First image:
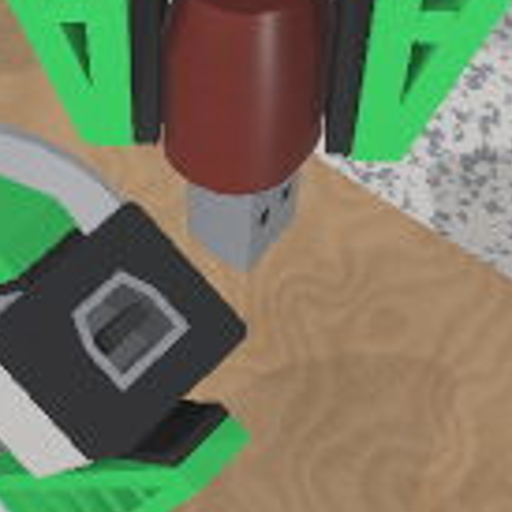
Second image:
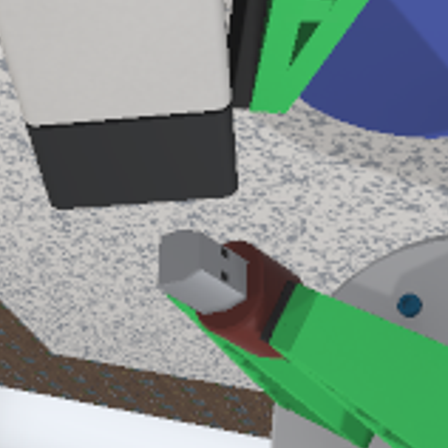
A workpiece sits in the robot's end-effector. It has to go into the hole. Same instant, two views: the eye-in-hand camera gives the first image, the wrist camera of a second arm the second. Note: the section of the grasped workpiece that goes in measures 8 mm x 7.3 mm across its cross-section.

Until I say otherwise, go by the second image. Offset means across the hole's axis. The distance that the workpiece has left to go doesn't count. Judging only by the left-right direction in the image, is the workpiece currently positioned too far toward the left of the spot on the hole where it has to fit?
No
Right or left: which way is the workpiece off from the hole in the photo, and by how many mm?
Right, 2 mm
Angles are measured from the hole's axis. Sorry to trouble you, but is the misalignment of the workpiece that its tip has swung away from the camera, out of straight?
No
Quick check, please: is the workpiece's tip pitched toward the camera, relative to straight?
Yes
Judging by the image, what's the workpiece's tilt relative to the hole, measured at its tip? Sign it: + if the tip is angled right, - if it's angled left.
-31°
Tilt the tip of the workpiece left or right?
Right
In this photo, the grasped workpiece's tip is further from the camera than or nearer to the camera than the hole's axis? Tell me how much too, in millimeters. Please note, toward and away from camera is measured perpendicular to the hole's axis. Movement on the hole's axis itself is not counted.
4 mm further
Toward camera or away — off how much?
4 mm away from the camera.
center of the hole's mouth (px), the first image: (126, 325)
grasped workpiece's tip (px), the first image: (237, 229)
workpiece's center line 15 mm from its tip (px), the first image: (244, 111)
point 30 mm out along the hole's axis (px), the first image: (210, 272)
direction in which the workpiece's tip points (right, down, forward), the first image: [-0.02, 0.62, 0.79]
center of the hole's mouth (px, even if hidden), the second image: (142, 130)
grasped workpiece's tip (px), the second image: (179, 255)
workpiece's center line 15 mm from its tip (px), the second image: (237, 291)
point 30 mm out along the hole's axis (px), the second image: (169, 278)
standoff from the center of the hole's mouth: 31 mm
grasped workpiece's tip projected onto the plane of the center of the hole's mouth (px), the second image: (153, 101)
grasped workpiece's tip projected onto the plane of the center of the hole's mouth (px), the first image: (146, 291)
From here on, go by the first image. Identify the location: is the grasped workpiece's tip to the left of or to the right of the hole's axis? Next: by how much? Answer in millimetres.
2 mm right
